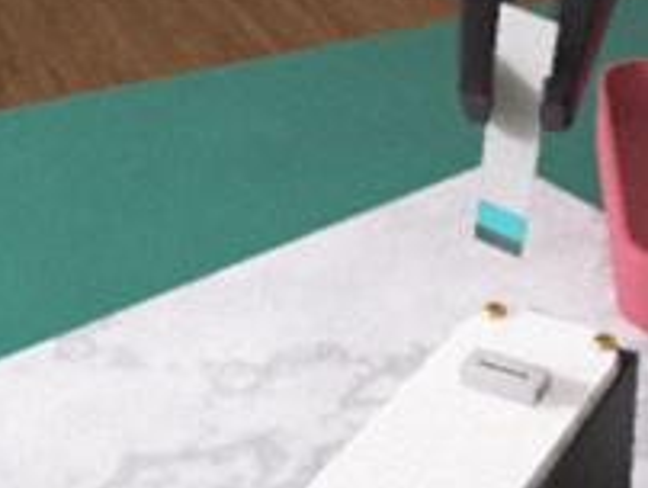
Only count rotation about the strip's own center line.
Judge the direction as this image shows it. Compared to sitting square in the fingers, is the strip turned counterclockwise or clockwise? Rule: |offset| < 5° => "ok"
Clockwise

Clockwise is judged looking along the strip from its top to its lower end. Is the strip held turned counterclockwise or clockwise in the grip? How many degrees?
Clockwise, 20°

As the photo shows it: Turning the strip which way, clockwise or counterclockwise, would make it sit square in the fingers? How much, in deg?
Counterclockwise, 20°

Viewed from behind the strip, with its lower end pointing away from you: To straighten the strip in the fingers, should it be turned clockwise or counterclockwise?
Counterclockwise
